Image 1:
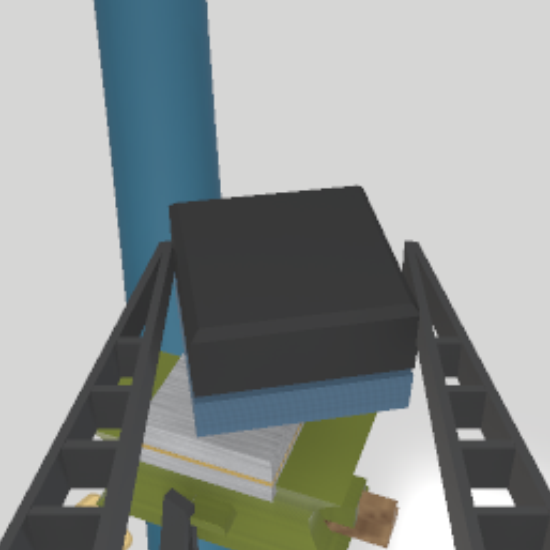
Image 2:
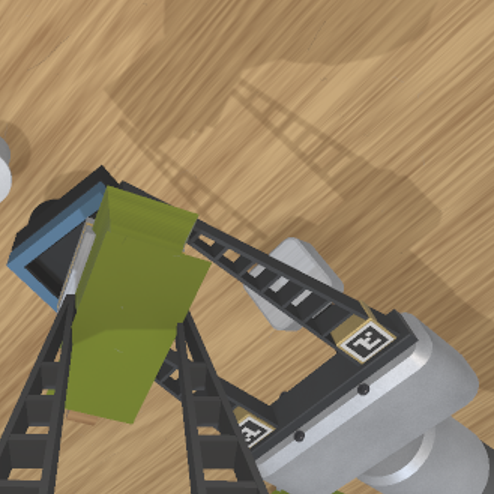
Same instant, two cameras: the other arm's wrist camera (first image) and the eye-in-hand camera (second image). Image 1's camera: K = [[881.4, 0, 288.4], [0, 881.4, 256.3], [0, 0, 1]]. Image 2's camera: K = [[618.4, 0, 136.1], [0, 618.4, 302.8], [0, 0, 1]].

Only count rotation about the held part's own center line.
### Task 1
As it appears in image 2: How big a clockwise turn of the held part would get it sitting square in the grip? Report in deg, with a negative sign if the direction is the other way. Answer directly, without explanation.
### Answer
-19
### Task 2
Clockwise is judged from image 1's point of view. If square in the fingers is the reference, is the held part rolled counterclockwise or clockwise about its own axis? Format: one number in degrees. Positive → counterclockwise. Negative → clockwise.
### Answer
19
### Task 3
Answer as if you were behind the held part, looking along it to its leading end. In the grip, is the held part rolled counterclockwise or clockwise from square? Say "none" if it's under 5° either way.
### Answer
Clockwise
